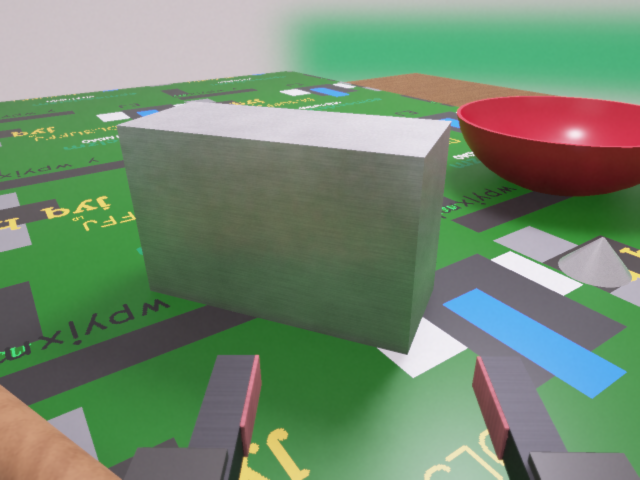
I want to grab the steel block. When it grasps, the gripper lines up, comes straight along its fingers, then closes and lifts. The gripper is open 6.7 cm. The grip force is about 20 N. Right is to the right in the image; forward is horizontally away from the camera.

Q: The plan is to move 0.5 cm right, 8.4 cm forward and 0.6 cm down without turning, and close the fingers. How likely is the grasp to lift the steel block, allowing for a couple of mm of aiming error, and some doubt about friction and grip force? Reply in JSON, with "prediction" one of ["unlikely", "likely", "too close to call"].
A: {"prediction": "unlikely"}

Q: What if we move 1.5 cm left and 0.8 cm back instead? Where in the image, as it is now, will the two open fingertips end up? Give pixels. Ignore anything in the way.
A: [208, 388] and [432, 389]

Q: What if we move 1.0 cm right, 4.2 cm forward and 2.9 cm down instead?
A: [300, 354] and [460, 355]

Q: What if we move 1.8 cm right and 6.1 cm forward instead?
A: [317, 270] and [475, 270]

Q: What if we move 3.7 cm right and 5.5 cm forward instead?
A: [362, 277] and [525, 277]

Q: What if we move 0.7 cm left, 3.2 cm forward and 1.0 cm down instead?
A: [253, 331] and [428, 332]

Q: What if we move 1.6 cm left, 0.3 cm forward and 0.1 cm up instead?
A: [209, 361] and [420, 362]
